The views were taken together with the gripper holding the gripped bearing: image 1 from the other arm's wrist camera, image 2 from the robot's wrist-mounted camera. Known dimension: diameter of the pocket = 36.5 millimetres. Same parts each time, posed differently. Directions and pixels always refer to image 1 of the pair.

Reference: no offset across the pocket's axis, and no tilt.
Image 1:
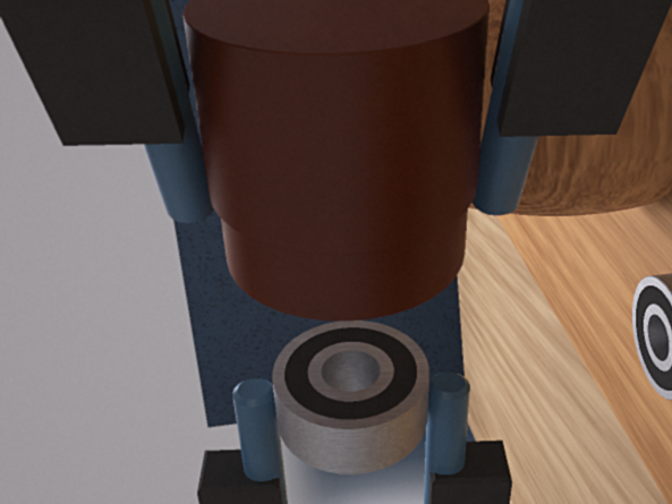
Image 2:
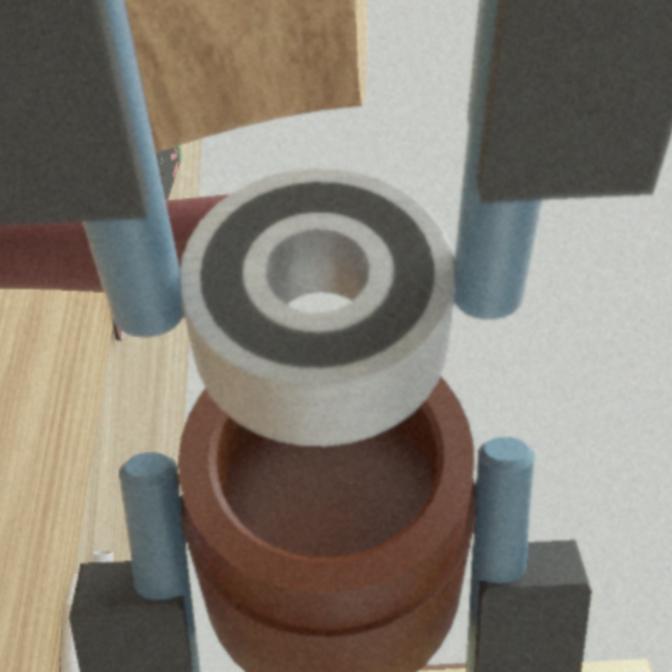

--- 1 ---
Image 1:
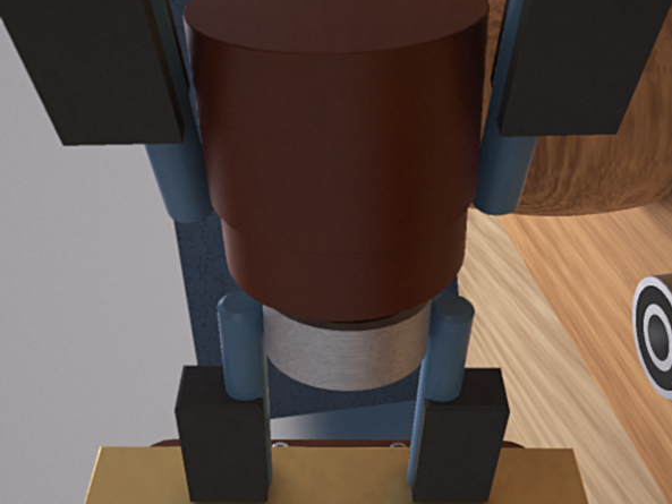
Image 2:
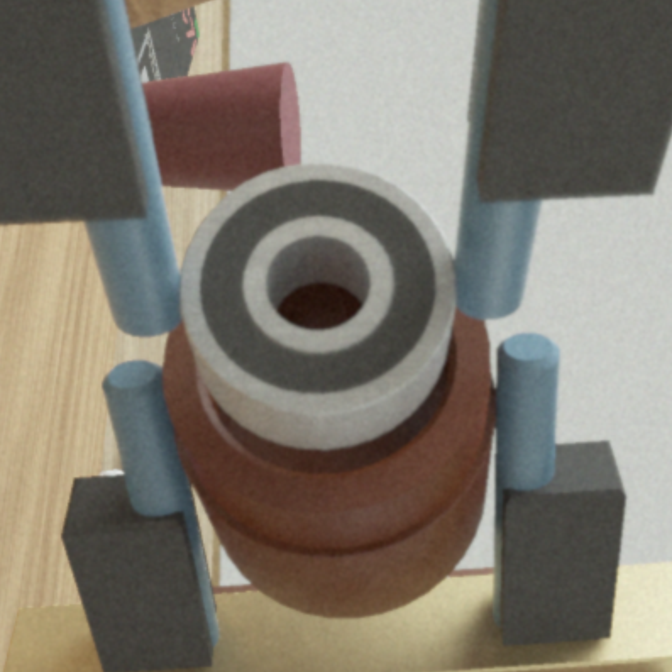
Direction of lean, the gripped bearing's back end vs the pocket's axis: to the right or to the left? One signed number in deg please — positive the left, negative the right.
+3
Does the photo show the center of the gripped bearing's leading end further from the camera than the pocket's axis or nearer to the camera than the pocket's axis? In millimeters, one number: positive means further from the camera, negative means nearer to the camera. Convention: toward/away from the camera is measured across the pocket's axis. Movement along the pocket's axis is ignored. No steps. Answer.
0
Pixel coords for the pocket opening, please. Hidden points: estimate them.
(346, 245)
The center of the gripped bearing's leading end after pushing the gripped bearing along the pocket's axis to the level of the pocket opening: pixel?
(346, 246)

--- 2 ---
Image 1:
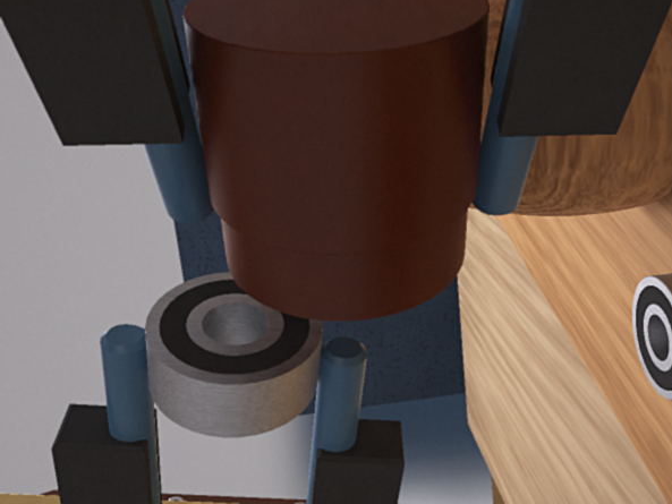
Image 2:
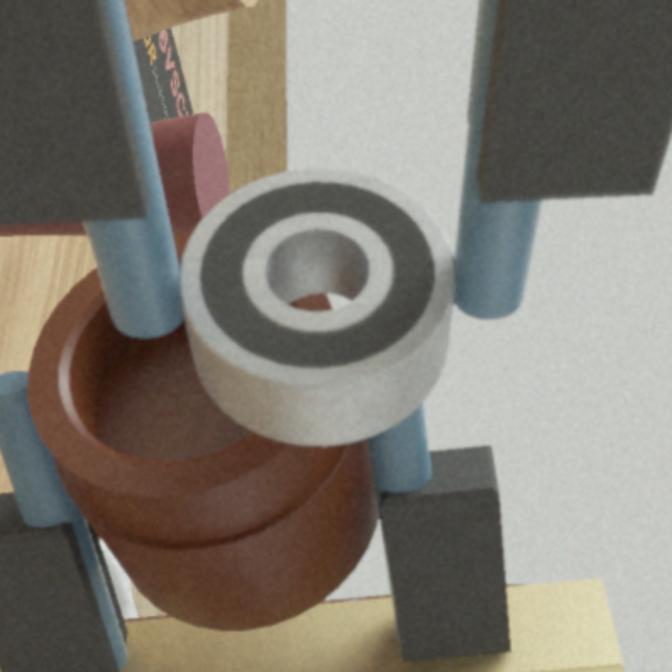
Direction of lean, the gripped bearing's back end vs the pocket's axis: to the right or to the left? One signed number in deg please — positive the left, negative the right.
+7
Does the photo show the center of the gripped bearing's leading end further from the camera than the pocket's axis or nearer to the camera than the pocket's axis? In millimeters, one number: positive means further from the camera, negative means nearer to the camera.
-6
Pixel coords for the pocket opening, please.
(346, 245)
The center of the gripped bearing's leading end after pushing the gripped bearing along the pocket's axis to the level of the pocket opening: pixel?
(228, 272)

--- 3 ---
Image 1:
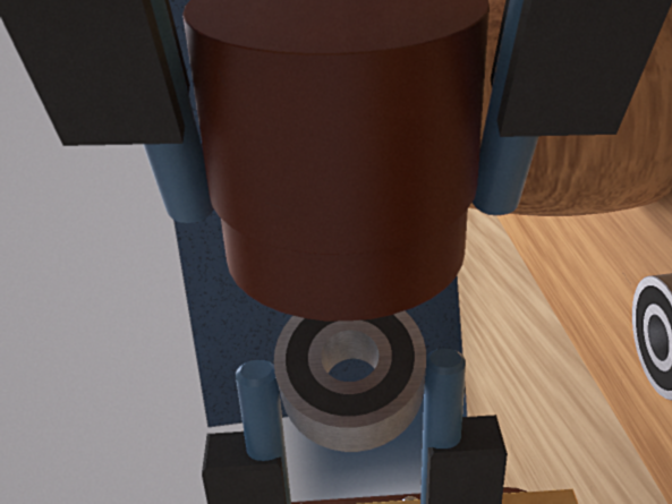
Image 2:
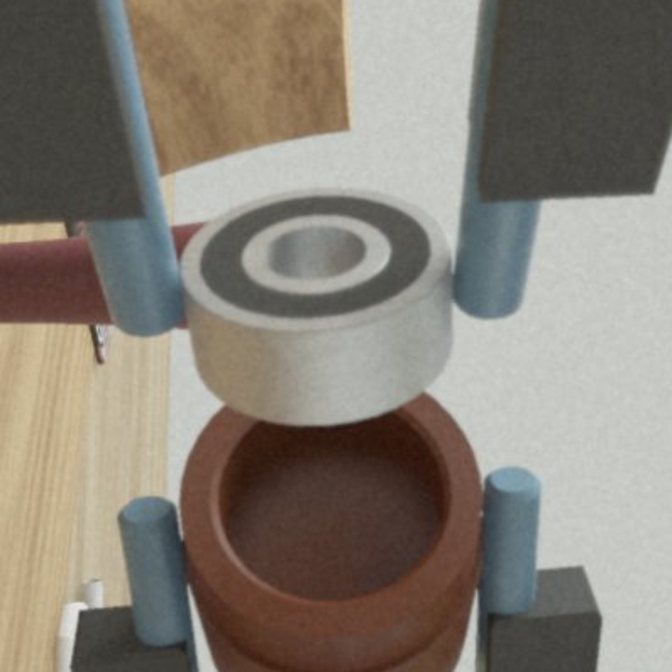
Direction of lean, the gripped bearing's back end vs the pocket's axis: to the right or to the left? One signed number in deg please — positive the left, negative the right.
-2
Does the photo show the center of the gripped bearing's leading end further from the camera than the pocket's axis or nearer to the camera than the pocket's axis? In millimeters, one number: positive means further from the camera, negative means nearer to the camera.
+5
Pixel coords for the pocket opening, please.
(346, 245)
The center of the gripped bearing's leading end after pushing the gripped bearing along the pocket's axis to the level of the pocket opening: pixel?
(345, 231)

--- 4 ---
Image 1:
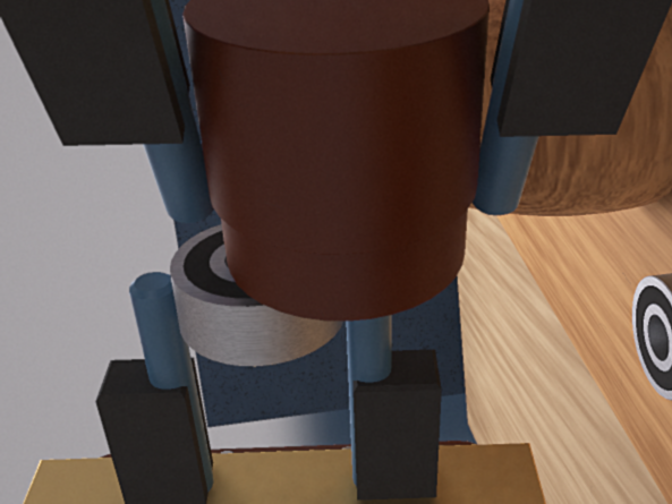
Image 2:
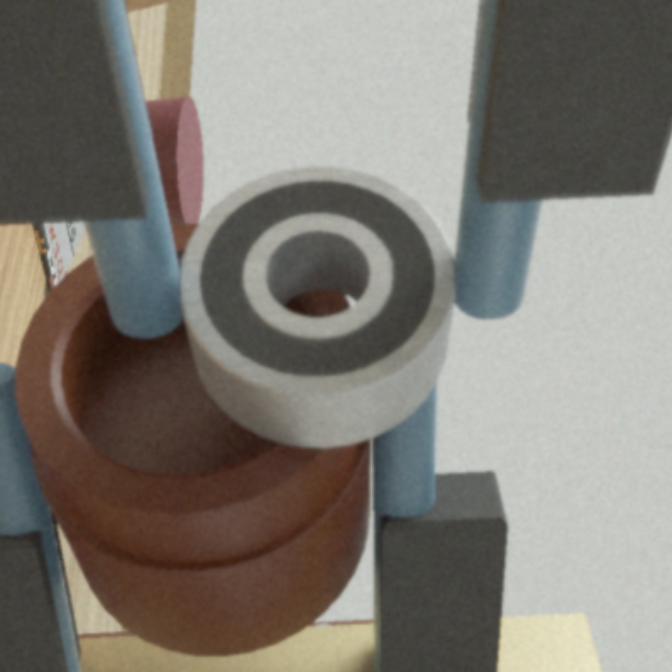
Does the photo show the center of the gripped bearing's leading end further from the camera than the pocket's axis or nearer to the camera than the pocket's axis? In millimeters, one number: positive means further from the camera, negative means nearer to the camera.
+3
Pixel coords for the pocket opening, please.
(346, 245)
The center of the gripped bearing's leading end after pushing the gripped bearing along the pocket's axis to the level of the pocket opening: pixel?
(256, 245)

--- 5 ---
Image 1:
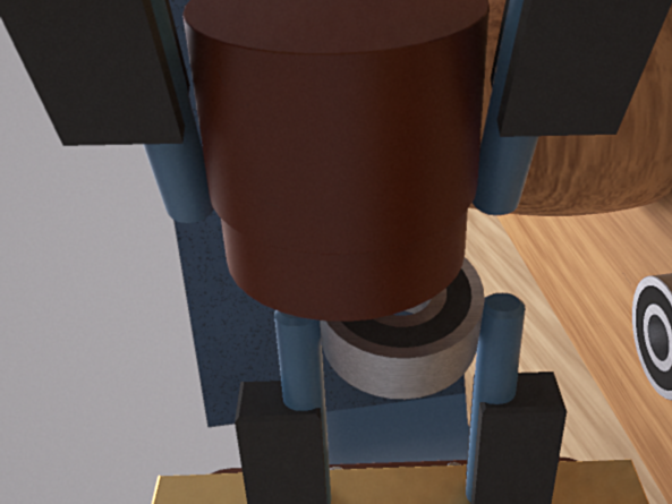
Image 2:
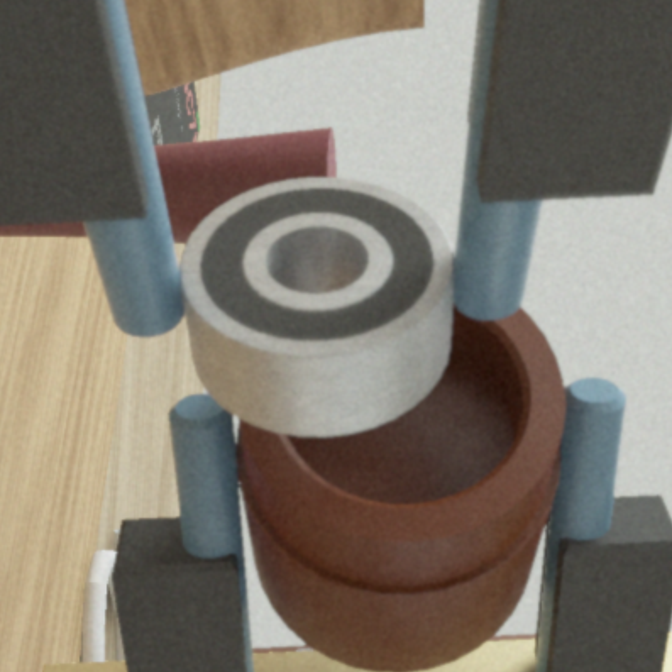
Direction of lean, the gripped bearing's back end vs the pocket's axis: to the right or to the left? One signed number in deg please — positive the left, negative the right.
0
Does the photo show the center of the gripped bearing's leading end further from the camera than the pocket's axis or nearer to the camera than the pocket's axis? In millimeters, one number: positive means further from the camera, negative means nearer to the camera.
+1
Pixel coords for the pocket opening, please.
(346, 245)
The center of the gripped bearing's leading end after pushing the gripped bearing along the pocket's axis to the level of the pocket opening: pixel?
(401, 241)
